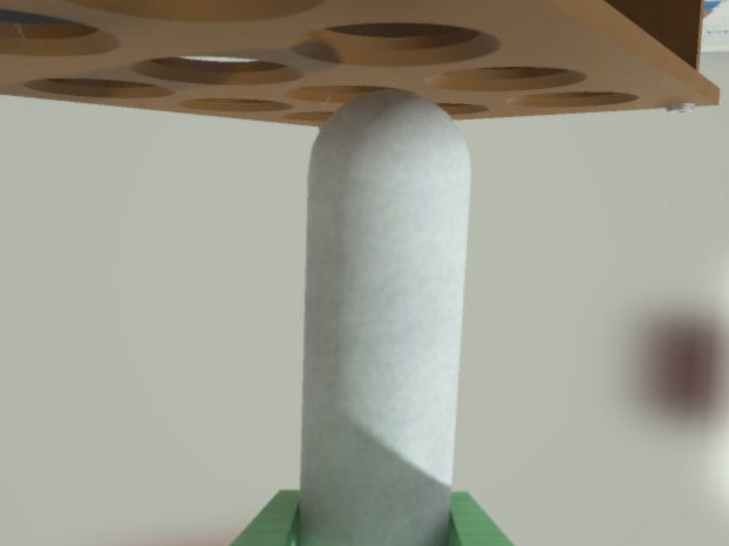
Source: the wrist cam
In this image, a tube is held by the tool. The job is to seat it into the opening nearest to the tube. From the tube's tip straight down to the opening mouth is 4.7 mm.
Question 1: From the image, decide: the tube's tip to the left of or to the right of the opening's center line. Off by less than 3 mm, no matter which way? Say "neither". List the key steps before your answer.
Tip at (392, 91), opening at (393, 48)
Gap along the axis ≈ 4.7 mm
Pushed straight in, it lands at (393, 45)
Its miss has a component of 0.5 px left
Scale that way ≈ 9.45 px/mm
Offset = 0.5 / 9.45 = 0.1 mm
So: neither
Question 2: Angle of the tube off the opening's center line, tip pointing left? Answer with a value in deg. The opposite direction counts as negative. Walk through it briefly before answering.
Tip at (392, 91)
50 mm back along its center line: (373, 530)
If it were straight, that would be at (388, 530)
The difference has a component of 14.8 px left
At about 8.52 px/mm, that's 14.8 / 8.52 = 1.7 mm
Its tail end leans asin(1.7 / 50) = 2° that way, so its tip points right
So: -2
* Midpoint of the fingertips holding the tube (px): (373, 512)
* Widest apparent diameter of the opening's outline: 174 px
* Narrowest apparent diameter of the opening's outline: 35 px
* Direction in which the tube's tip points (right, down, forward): [0.04, -0.99, -0.15]
